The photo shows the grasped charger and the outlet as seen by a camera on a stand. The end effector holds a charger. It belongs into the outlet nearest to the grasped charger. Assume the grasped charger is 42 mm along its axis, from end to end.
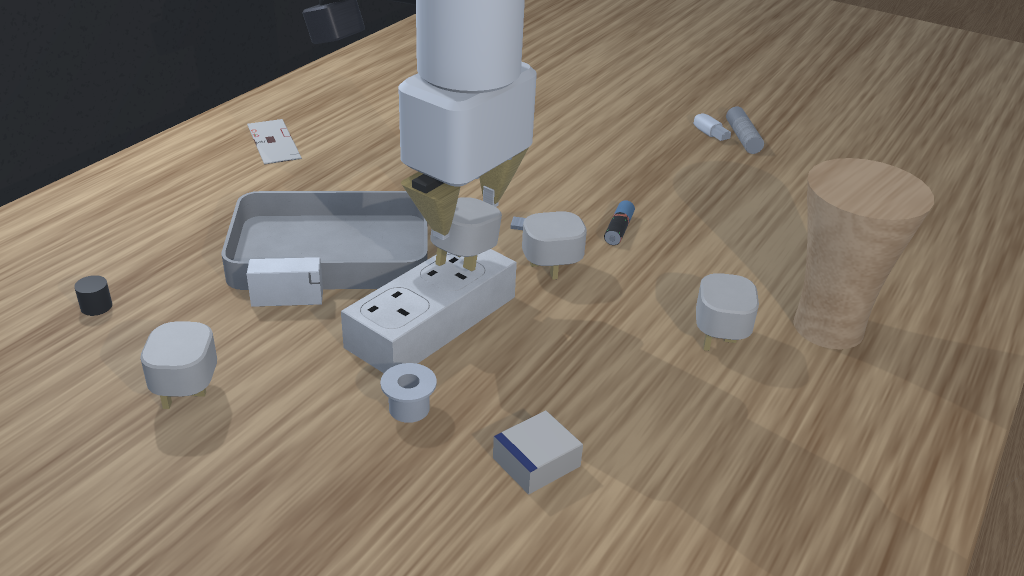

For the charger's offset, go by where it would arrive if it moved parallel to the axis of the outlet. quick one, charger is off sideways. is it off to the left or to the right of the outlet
to the right

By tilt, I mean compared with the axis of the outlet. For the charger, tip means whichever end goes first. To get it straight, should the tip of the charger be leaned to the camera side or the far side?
Lean it 7° to the far side.

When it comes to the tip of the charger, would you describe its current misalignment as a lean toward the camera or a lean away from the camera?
Toward

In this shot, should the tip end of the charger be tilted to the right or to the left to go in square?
It should be tilted to the right.
